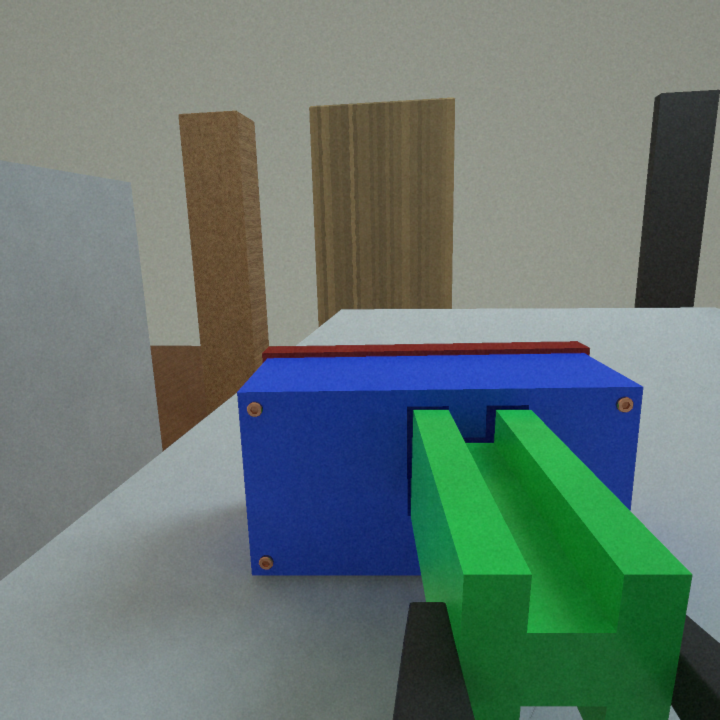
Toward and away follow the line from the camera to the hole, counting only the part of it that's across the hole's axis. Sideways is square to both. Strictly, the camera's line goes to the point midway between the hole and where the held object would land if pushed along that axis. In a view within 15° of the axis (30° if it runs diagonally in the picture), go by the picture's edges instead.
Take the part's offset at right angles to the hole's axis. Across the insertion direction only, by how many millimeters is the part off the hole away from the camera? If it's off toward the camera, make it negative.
-2.2 mm
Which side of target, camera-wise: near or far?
Near.
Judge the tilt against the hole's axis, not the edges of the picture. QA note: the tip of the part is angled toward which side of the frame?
Left
